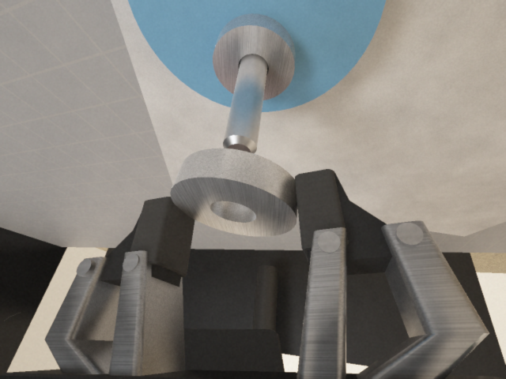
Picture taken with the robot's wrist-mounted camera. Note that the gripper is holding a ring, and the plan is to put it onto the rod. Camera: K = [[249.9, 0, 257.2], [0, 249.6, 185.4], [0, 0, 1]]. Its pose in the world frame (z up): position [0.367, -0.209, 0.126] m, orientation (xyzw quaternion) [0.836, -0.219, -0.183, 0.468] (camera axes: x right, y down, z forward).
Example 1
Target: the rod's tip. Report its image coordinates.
(239, 151)
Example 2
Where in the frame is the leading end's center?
(240, 186)
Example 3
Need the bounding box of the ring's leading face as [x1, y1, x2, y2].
[181, 147, 299, 213]
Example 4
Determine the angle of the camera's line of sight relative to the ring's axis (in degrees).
61°
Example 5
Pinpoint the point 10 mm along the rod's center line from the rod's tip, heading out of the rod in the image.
(234, 174)
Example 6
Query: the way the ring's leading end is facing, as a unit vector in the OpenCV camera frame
[0.19, -0.84, 0.50]
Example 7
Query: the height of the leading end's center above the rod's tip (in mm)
16.6 mm
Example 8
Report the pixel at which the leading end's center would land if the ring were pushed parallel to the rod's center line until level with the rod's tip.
(246, 144)
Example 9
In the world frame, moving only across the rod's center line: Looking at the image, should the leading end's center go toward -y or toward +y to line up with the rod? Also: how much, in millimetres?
-y, 1.9 mm
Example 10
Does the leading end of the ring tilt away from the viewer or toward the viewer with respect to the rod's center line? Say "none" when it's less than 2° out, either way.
none
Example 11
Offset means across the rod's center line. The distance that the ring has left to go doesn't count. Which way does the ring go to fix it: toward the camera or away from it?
Away from the camera, 4.5 mm.
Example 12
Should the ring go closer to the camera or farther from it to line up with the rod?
Farther
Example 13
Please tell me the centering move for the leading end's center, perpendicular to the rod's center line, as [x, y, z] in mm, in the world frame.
[-4.7, -1.9, 0.0]
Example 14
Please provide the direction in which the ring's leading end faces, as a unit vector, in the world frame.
[0.07, -0.06, -1.00]
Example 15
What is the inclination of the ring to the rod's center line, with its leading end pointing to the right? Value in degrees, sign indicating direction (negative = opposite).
5
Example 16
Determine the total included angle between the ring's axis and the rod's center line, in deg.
5°
